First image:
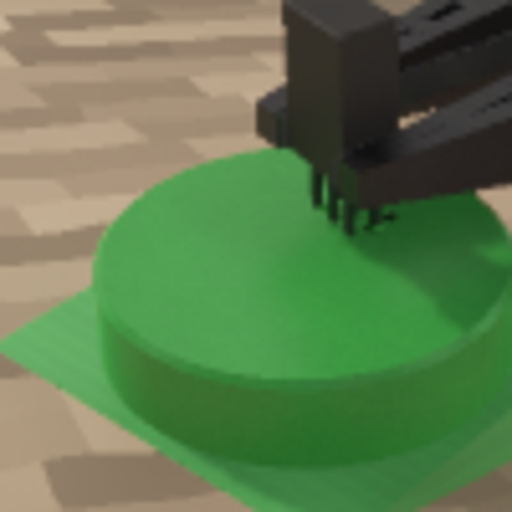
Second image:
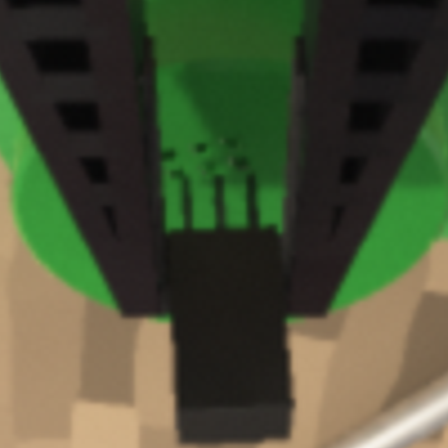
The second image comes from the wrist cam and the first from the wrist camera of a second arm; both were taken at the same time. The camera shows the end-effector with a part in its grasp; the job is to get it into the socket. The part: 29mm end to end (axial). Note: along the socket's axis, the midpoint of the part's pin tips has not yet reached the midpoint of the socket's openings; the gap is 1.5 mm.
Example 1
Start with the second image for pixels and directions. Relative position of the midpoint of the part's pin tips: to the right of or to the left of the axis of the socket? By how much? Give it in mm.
Right, 1.4 mm
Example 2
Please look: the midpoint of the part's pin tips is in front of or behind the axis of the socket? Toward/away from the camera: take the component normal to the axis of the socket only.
Behind
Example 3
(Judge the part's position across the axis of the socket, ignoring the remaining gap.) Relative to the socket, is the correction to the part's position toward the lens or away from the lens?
Toward the lens
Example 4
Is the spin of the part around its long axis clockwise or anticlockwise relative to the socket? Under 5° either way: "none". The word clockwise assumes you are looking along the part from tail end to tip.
Clockwise
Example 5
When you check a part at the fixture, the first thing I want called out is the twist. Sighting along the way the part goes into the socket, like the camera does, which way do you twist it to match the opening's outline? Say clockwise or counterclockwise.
counterclockwise
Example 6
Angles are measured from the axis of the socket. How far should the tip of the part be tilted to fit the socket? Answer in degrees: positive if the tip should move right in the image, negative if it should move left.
+2°
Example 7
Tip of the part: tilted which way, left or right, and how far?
2° to the left
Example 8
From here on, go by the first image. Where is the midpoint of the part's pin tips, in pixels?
(345, 214)
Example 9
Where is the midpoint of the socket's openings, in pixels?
(359, 212)
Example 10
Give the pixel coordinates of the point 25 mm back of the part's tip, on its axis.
(339, 38)
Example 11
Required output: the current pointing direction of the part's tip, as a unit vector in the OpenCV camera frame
[0.10, 0.85, 0.51]
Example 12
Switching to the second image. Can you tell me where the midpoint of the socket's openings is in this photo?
(205, 159)
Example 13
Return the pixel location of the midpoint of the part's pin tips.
(218, 187)
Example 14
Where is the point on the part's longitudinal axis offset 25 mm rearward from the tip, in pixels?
(232, 390)
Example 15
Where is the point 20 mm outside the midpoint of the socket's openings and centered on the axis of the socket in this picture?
(206, 315)
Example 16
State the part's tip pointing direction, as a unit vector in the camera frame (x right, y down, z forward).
[-0.06, -0.92, 0.38]
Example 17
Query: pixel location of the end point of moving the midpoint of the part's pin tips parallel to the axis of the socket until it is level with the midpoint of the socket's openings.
(218, 176)
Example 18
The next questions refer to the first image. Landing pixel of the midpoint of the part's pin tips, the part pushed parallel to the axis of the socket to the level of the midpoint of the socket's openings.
(345, 225)
